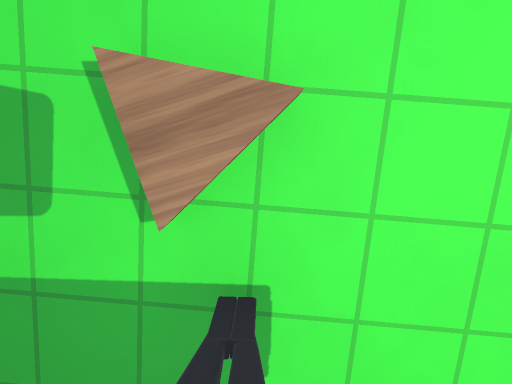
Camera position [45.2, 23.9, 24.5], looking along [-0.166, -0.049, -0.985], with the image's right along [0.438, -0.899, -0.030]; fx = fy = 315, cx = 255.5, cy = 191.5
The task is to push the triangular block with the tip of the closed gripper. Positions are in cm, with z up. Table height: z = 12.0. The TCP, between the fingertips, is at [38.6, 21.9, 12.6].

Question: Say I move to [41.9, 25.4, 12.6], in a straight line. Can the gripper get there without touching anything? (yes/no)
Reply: no

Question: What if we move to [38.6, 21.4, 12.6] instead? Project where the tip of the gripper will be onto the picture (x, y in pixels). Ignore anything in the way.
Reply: [247, 309]

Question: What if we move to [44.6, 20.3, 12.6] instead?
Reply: [343, 193]
